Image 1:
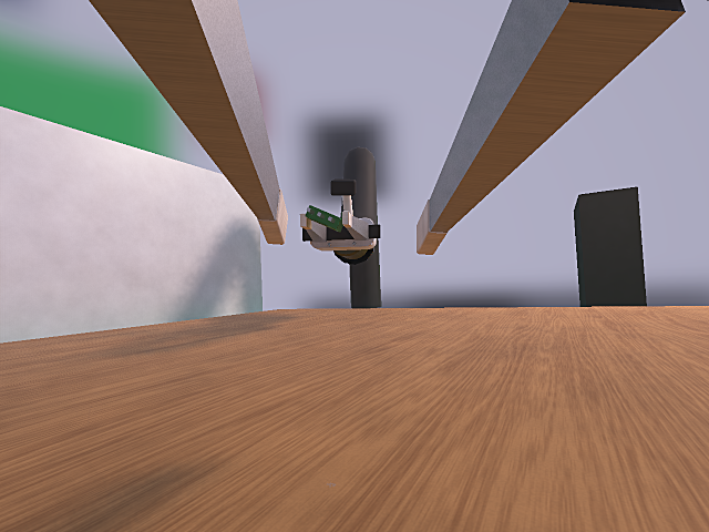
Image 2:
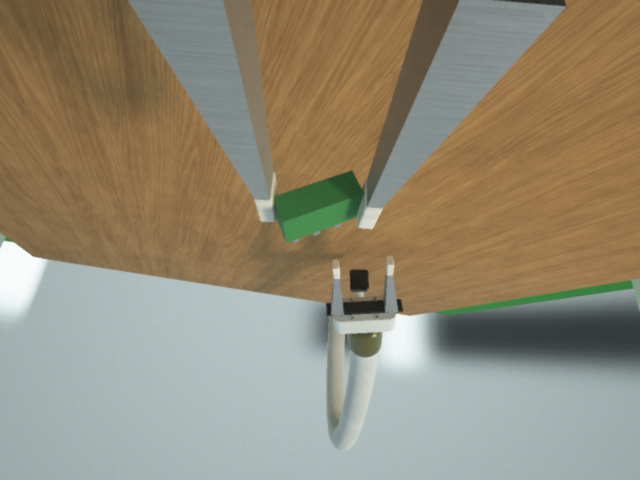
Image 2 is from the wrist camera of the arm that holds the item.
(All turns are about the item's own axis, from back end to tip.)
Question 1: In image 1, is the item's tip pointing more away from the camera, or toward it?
Toward
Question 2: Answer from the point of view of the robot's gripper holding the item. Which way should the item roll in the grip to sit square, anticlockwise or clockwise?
Clockwise
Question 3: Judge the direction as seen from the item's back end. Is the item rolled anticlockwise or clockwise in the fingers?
Anticlockwise
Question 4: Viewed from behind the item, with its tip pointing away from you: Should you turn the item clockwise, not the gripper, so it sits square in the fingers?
Yes
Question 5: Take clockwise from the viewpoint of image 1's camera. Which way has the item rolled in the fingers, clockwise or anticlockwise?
Clockwise
